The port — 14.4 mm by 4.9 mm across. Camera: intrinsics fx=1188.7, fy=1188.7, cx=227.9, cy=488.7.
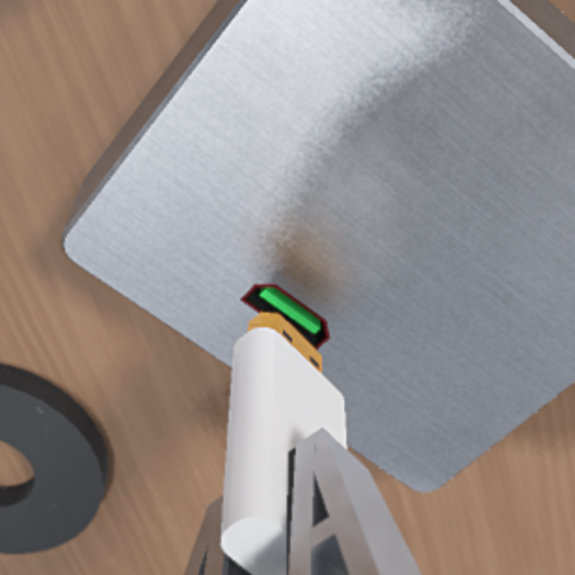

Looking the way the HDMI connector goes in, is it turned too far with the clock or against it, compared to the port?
With it

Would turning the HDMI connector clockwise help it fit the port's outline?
No.

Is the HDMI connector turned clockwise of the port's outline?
Yes.

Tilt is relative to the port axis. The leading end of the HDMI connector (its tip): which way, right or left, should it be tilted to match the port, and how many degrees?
Right, 3°

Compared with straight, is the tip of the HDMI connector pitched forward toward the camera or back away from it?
The tip is pitched back away from the camera.

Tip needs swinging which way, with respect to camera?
Toward the camera.

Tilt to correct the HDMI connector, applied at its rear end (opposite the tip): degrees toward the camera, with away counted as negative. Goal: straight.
-3°
